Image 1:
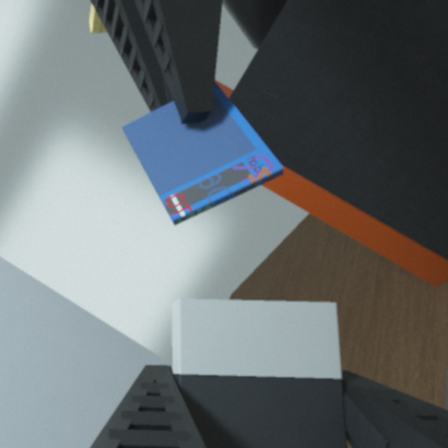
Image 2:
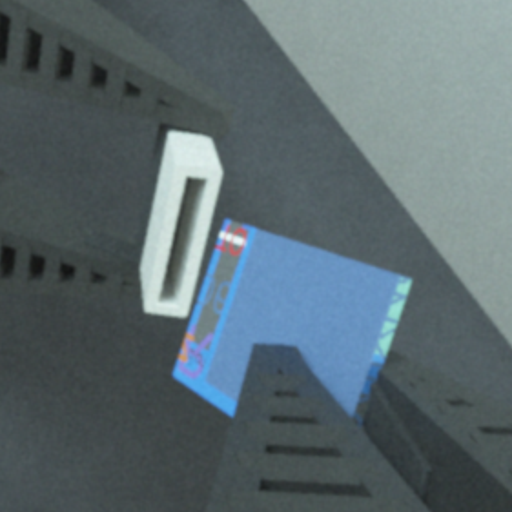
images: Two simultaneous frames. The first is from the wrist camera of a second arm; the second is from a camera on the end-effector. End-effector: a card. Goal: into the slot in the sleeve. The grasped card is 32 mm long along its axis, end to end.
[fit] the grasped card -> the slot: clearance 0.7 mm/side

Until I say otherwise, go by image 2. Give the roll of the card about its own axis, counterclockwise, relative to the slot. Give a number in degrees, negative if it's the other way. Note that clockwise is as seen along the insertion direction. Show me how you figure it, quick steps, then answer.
Across its leading end, its midline runs from (177,376) to (230,220)
Matched to the slot, that would run from (196,377) to (211,217)
So it's rolled about 16° clockwise
Final answer: -16
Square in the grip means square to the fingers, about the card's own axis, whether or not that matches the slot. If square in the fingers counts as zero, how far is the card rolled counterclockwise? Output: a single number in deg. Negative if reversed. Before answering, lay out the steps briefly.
Across its leading end, its midline runs from (177,376) to (230,220)
Square in the fingers, that would run from (198,377) to (209,217)
So it's rolled about 18° clockwise
Final answer: -18
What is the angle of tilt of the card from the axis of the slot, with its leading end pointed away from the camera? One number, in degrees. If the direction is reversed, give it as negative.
10
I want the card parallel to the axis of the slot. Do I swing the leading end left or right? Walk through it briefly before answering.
Leading end at (203,298)
30 mm back along its center line: (357,374)
If it were straight, that would be at (236,450)
The difference has a component of 134.9 px right
At about 9.23 px/mm, that's 134.9 / 9.23 = 14.6 mm
Its rear end leans asin(14.6 / 30) = 29° that way, so its leading end points left
Final answer: right
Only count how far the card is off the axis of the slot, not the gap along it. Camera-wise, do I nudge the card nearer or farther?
farther
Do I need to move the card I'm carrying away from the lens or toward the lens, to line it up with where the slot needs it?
I need to move it away from the lens.
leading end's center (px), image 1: (228,197)
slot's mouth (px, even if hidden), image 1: (251,303)
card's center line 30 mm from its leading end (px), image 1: (171,111)
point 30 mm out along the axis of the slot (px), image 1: (245,158)
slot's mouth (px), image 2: (181,244)
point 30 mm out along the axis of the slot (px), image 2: (203,355)
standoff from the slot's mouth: 21.6 mm
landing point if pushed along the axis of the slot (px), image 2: (188,225)
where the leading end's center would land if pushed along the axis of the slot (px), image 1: (231,303)
